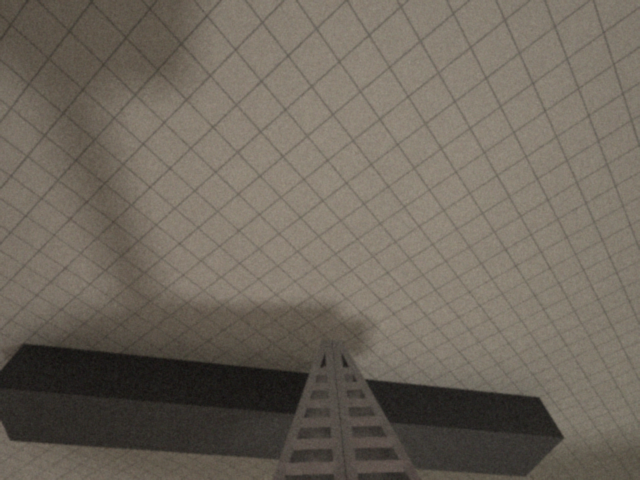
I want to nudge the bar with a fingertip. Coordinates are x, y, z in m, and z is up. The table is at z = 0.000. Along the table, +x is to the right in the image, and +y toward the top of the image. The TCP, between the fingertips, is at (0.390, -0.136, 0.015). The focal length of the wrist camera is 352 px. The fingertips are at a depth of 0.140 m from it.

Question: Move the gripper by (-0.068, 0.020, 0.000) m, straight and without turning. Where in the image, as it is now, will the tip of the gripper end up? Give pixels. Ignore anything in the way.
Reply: (144, 311)

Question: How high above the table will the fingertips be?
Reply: 0.015 m

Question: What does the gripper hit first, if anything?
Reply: Nothing
